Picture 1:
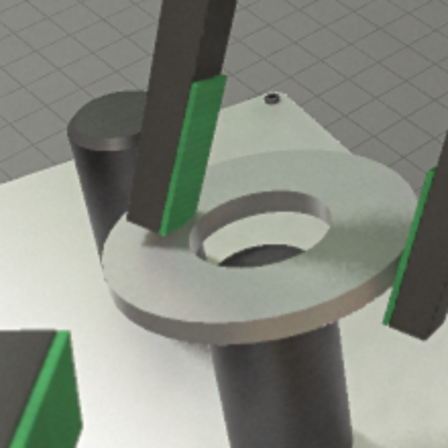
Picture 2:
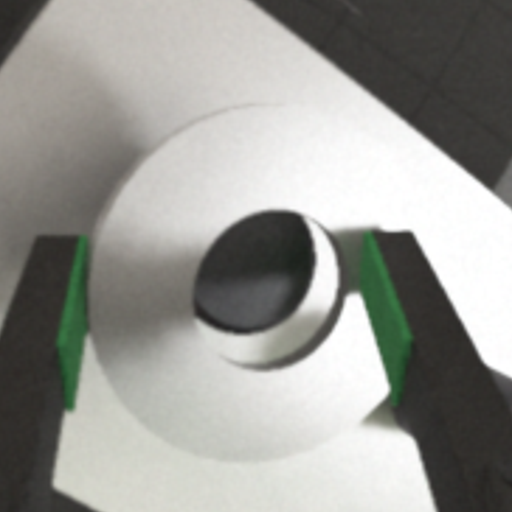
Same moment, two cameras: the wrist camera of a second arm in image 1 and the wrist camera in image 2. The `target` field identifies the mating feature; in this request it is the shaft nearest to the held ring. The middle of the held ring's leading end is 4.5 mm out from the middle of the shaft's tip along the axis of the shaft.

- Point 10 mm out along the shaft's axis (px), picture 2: (269, 276)
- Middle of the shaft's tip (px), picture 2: (250, 265)
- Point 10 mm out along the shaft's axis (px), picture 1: (257, 233)
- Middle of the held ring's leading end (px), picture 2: (262, 285)
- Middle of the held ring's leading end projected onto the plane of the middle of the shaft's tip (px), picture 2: (254, 279)
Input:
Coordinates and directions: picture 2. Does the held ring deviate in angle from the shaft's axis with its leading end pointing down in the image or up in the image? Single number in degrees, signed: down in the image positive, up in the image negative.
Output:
-2
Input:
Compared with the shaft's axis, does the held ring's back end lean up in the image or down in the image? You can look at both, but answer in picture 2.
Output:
Down
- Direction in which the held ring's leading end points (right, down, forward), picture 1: [0.13, 0.82, 0.56]
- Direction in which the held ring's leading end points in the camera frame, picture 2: [-0.30, -0.13, 0.94]
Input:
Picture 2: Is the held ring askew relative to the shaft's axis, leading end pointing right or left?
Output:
Left
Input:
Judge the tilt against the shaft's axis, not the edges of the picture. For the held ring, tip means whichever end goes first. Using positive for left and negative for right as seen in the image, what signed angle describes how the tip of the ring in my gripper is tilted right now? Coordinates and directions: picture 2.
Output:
4°
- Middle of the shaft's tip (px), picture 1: (264, 277)
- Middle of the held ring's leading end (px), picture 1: (264, 249)
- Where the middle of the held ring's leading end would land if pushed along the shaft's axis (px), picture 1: (268, 269)
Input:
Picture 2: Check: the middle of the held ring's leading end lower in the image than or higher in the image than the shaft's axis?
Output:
Lower
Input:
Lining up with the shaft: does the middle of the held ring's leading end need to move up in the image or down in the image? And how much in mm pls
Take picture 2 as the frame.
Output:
Up, 2.5 mm
